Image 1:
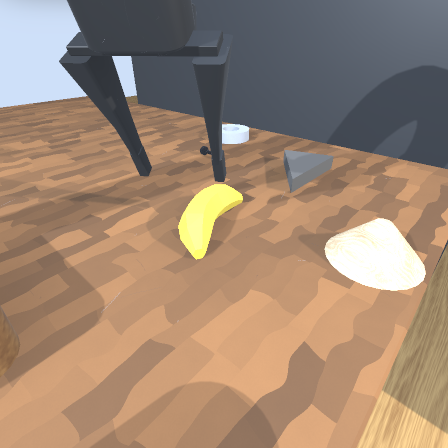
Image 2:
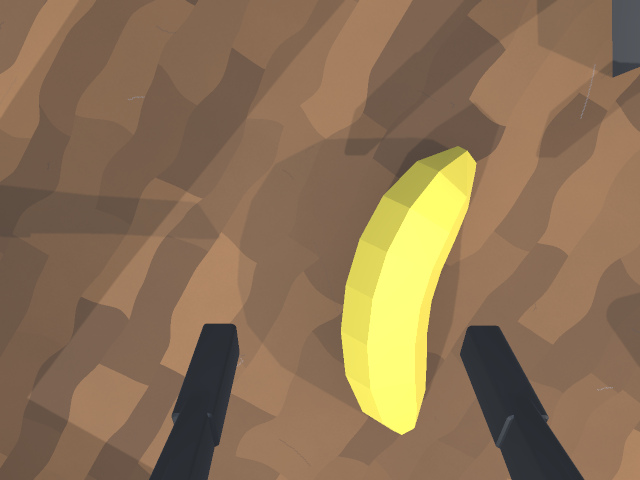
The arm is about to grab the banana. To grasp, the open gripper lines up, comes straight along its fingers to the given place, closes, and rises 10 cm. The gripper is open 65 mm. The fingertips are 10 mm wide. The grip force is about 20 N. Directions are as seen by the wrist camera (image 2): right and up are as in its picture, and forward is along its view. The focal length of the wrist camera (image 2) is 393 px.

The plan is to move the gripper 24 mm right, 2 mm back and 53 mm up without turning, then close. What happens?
The fingers miss it, and close on air.
